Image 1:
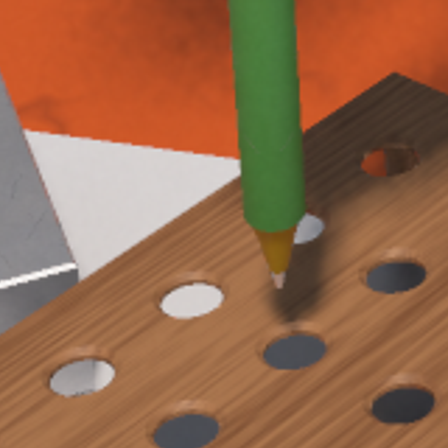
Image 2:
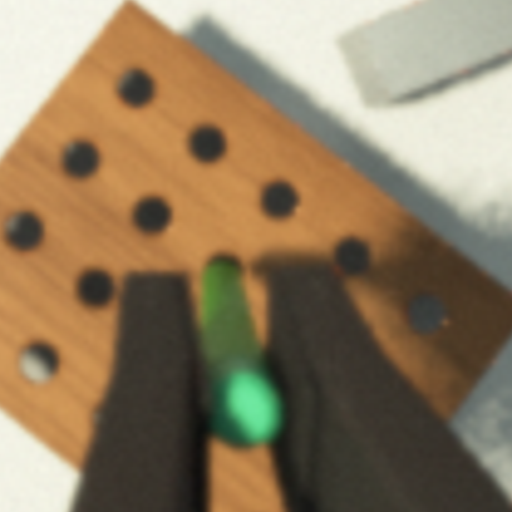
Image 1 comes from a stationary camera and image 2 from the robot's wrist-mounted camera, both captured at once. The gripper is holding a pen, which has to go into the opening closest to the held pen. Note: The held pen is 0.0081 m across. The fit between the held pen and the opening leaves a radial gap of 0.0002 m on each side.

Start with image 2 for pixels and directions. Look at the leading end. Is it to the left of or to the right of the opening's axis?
left
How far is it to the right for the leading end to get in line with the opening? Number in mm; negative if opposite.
2.8
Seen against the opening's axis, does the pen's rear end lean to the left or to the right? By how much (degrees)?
left, 6.4°
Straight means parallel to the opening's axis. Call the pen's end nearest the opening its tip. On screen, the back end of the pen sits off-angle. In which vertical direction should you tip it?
Up
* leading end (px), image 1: (279, 286)
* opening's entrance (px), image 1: (294, 345)
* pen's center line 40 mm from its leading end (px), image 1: (265, 57)
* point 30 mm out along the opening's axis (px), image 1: (274, 166)
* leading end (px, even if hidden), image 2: (220, 273)
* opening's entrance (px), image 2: (226, 272)
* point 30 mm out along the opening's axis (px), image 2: (247, 283)
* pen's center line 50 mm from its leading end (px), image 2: (226, 312)
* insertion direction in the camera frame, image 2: [-0.01, 0.10, 0.99]
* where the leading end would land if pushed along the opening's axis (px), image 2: (213, 269)
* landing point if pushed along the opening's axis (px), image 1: (287, 358)
